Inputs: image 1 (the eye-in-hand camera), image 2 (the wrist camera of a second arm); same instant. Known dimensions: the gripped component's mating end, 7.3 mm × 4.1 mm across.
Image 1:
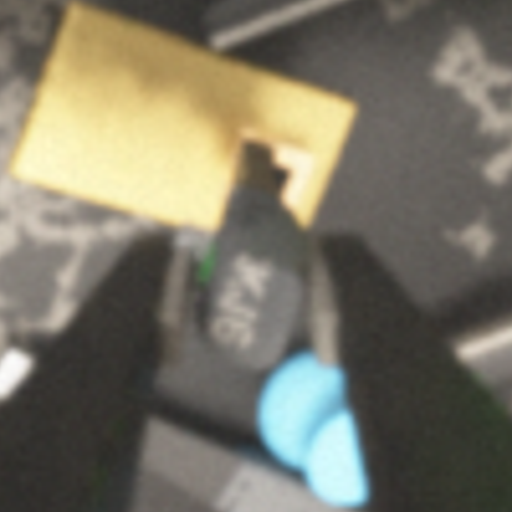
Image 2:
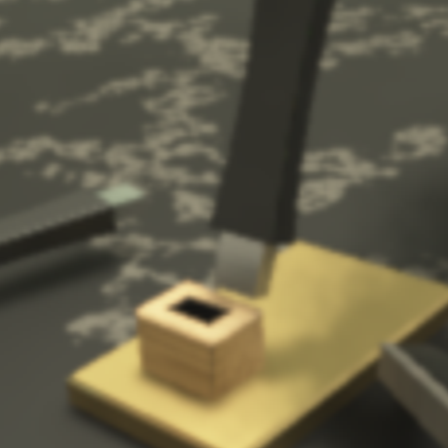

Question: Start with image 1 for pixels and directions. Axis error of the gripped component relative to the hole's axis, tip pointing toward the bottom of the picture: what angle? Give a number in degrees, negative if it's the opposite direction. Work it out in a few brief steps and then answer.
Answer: Tip at (250, 165)
50 mm back along its center line: (251, 230)
If it were straight, that would be at (366, 270)
The difference has a component of 46.1 px toward the top of the picture
At about 6.88 px/mm, that's 46.1 / 6.88 = 6.7 mm
Its tail end leans asin(6.7 / 50) = 8° that way, so its tip points toward the bottom of the picture
Final answer: 8
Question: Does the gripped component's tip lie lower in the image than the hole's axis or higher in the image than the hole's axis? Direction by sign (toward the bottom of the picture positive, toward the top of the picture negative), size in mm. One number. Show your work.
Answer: Tip at (250, 165), hole at (274, 186)
Gap along the axis ≈ 0.9 mm
Pushed straight in, it lands at (248, 163)
Its miss has a component of 25.9 px toward the top of the picture
Scale that way ≈ 5.33 px/mm
Offset = 25.9 / 5.33 = 4.9 mm
Final answer: -4.9
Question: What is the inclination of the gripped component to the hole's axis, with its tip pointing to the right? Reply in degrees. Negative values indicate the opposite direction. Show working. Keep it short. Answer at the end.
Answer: Tip at (250, 165)
50 mm back along its center line: (251, 230)
If it were straight, that would be at (366, 270)
The difference has a component of 108.4 px to the left
At about 6.91 px/mm, that's 108.4 / 6.91 = 15.7 mm
Its tail end leans asin(15.7 / 50) = 18° that way, so its tip points to the right
Final answer: 18
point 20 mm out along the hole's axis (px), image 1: (315, 224)
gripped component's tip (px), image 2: (240, 292)
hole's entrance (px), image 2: (198, 309)
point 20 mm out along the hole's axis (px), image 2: (190, 181)
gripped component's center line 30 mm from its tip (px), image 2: (278, 88)
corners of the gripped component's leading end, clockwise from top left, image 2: (212, 286), (227, 284), (268, 298), (253, 300)
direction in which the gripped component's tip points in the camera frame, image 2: [-0.16, 0.97, 0.16]
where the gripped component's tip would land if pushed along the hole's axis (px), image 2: (240, 297)
